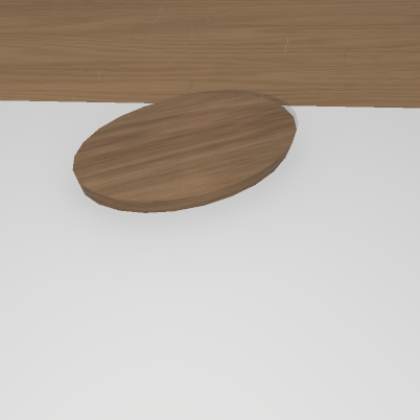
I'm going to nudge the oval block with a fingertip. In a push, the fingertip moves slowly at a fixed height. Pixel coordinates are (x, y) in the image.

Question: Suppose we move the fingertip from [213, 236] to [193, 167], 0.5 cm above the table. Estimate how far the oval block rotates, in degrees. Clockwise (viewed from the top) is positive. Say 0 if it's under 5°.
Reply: 0
